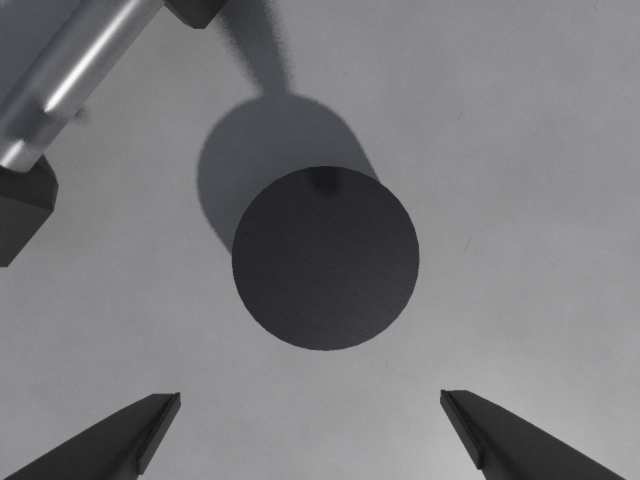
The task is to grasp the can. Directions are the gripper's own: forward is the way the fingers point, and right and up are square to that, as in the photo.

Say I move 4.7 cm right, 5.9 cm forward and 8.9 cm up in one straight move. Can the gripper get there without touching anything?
Yes

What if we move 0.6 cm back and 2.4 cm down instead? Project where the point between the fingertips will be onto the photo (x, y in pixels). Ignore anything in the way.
[311, 476]

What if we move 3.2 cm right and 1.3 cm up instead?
[411, 358]

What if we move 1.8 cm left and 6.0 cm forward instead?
[271, 333]

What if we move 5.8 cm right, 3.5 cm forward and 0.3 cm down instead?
[454, 361]

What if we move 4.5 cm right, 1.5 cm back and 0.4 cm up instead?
[465, 406]

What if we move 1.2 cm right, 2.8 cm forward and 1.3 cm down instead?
[342, 393]

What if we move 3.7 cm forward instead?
[311, 352]
